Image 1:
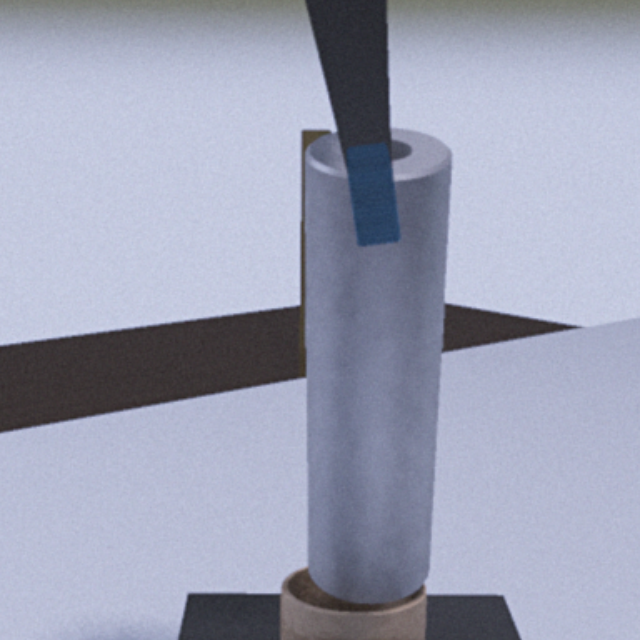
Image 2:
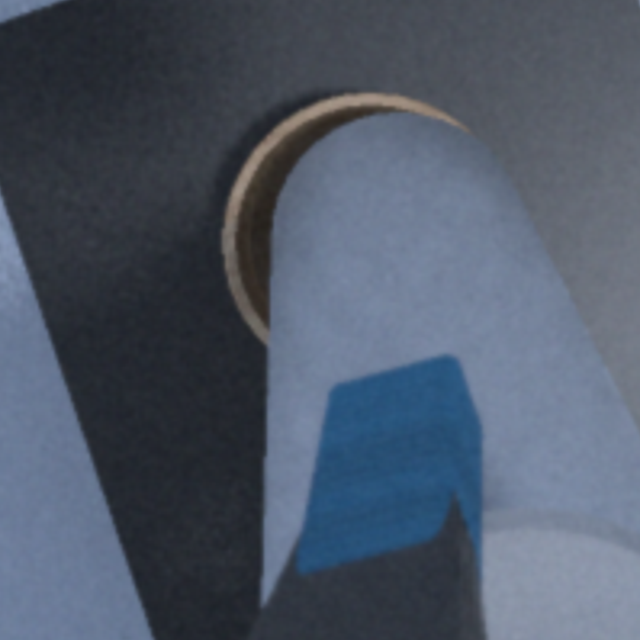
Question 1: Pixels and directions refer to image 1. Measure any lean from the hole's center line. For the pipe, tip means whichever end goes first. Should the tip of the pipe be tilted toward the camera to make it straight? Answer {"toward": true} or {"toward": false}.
{"toward": true}
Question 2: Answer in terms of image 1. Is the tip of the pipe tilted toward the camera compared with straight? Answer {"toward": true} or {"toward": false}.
{"toward": false}
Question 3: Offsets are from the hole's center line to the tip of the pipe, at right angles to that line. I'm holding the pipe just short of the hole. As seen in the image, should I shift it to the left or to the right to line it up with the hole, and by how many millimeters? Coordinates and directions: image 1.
To the left, 4.6 mm
